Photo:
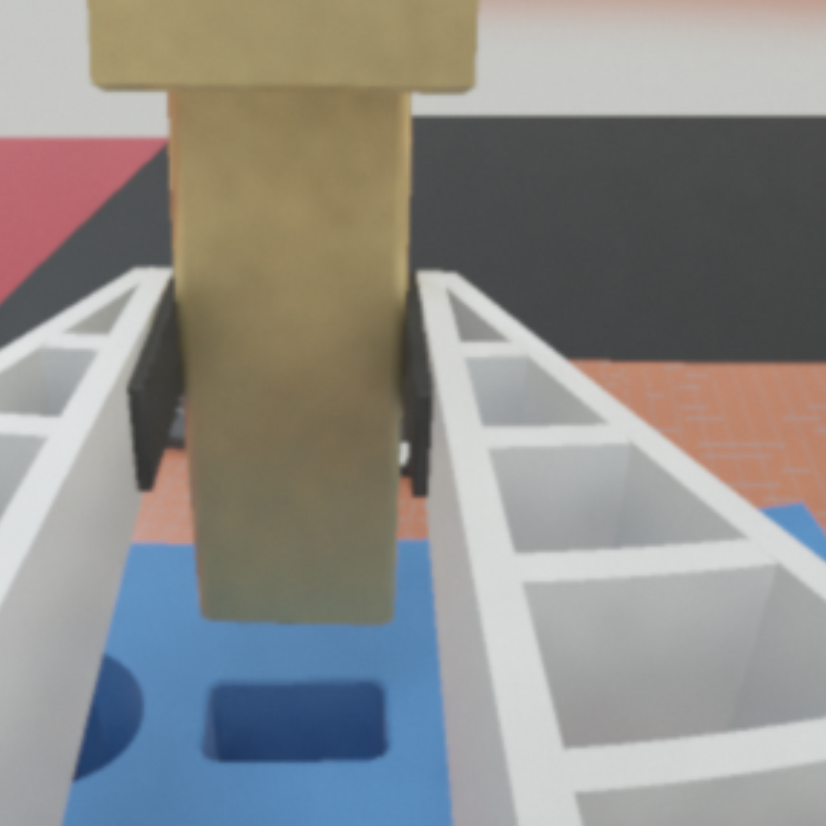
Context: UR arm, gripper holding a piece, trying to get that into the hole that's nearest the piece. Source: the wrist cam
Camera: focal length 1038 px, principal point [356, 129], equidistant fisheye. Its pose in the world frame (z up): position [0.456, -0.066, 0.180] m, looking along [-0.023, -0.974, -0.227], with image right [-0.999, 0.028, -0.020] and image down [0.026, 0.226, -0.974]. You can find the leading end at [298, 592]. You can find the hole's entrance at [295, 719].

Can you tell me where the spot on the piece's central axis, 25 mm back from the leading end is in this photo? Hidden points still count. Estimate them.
[295, 447]
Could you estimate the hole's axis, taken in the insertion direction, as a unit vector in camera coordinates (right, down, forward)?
[0.02, 0.97, 0.23]
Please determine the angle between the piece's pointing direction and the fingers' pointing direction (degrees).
90
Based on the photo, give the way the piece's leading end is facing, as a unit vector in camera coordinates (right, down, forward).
[-0.01, 0.96, 0.26]
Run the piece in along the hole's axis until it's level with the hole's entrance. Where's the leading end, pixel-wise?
[307, 729]
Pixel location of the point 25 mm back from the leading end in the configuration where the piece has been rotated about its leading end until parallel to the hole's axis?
[289, 443]
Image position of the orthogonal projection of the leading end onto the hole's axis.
[284, 582]
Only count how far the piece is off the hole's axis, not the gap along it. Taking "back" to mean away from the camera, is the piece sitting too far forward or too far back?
too far forward
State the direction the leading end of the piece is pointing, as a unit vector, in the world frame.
[0.03, -0.04, -1.00]
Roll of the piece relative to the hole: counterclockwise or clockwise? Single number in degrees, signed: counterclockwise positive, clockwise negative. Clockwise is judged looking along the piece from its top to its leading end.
-1
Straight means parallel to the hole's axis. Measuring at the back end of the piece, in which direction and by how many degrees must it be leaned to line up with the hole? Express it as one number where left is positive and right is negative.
+2°
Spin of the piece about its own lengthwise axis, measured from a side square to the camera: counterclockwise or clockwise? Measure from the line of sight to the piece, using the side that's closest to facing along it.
Clockwise
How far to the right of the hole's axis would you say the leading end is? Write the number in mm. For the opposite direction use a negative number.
1.8
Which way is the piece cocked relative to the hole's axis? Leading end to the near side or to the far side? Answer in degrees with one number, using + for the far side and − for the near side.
2
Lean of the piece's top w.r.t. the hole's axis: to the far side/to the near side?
Near side
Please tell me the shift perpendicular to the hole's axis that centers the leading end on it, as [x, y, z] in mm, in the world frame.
[2.0, -2.5, 0.0]
